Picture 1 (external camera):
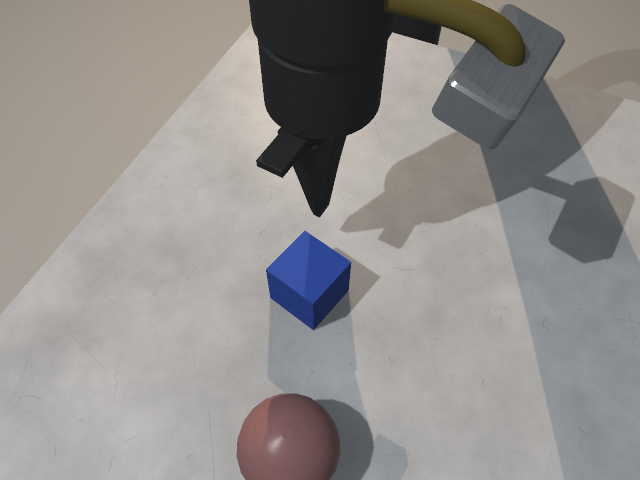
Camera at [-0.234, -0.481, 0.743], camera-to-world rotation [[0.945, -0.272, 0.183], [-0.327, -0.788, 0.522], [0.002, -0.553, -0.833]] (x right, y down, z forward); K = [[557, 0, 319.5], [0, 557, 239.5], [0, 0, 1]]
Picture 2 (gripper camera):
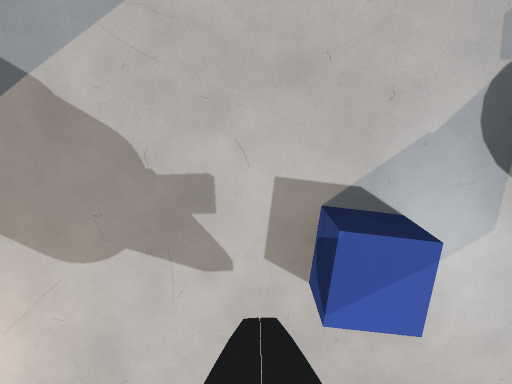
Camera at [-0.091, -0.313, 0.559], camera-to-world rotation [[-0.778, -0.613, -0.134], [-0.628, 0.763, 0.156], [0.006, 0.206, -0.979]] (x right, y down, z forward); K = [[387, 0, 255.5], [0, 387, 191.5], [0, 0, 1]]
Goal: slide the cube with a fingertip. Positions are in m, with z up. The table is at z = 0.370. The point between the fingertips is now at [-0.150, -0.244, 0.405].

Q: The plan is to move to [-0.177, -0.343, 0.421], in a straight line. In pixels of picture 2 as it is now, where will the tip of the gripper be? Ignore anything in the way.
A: [490, 197]

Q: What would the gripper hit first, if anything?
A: The cube

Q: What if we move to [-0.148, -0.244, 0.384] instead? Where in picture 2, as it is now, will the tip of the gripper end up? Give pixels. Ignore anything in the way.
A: [257, 298]
